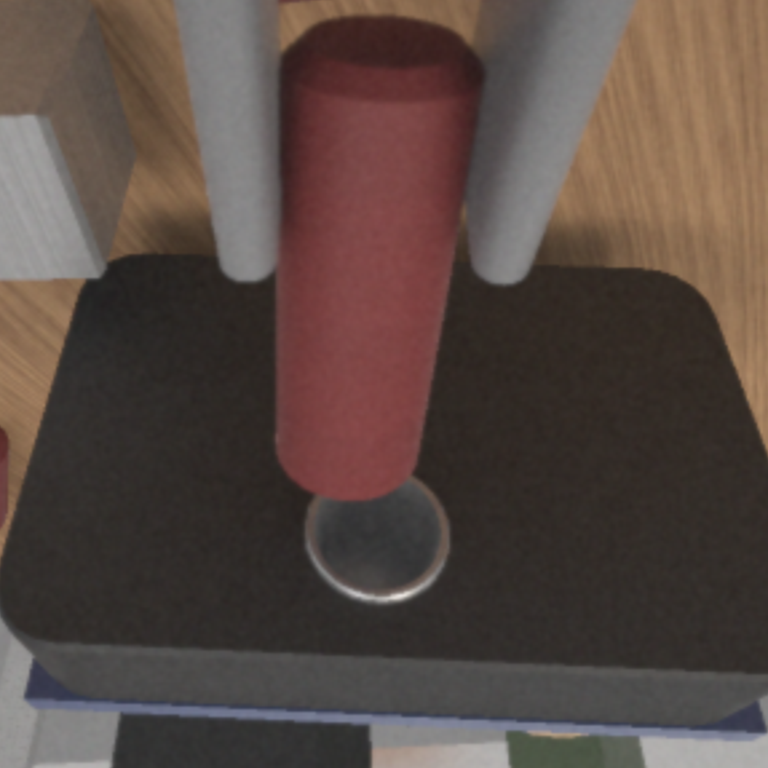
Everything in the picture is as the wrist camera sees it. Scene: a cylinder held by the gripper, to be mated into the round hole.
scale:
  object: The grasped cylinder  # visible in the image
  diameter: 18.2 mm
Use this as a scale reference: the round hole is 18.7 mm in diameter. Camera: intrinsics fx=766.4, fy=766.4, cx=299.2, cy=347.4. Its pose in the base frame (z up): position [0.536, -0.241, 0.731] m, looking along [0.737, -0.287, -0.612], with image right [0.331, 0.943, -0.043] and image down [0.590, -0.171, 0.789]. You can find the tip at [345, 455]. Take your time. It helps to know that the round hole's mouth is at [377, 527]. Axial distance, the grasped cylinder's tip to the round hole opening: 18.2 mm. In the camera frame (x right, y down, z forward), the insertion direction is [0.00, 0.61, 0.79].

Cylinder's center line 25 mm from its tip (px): [360, 300]
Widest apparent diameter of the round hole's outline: 128 px
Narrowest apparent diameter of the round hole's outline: 116 px
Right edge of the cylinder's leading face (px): [400, 463]
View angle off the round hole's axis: 25.2°
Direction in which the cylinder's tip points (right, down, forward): [-0.02, 0.77, 0.64]
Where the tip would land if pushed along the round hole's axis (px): [340, 516]
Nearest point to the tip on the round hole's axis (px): [388, 467]
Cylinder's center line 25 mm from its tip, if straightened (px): [356, 335]
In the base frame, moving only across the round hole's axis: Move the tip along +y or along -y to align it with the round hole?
+y
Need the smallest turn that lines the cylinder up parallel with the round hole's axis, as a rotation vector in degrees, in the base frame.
[4, 12, 1]
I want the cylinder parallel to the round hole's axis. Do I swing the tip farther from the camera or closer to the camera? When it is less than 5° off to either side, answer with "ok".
Farther
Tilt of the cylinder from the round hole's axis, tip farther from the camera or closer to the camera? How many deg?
12.4° closer
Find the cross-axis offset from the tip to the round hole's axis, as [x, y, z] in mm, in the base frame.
[1.8, 5.2, 1.5]
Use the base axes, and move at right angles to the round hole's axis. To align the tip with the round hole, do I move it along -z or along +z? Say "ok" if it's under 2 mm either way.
ok
